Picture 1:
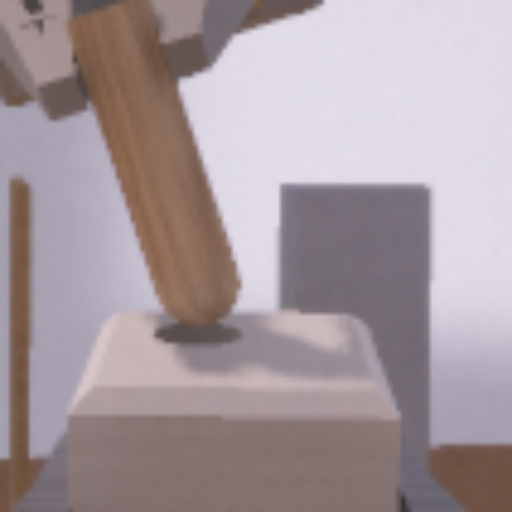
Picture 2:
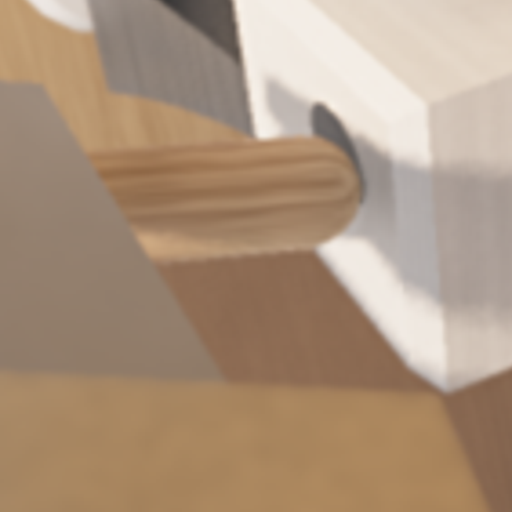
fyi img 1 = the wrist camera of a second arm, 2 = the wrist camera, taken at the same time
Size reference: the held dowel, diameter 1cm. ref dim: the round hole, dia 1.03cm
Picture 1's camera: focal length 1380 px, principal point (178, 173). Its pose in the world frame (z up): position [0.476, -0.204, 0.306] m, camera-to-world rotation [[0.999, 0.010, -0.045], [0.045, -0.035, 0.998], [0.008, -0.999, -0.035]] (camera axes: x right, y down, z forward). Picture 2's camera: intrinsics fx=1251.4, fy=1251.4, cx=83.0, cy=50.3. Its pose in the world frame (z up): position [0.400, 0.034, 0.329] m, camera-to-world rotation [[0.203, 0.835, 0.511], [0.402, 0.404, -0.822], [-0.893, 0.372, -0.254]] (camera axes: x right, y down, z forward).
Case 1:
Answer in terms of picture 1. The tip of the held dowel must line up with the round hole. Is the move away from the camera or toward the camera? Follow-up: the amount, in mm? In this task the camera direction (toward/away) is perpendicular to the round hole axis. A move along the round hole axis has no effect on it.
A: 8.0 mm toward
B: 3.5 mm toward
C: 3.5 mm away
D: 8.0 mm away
B
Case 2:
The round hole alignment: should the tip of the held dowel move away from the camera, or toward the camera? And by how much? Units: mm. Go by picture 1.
toward, 3.5 mm
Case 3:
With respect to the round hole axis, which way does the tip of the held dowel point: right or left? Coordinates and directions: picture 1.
right
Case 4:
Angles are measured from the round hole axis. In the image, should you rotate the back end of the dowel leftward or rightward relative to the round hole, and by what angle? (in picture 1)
Rightward, 18.2°
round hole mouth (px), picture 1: (198, 333)
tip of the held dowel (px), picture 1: (210, 322)
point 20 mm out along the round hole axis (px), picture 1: (198, 159)
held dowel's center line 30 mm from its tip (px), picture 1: (129, 77)
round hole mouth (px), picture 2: (336, 153)
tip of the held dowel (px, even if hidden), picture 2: (352, 187)
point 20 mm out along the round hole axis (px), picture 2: (136, 229)
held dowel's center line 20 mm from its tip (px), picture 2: (144, 205)
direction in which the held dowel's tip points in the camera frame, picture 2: [0.95, -0.04, 0.31]
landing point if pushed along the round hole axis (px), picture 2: (356, 185)
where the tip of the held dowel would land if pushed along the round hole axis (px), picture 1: (210, 326)
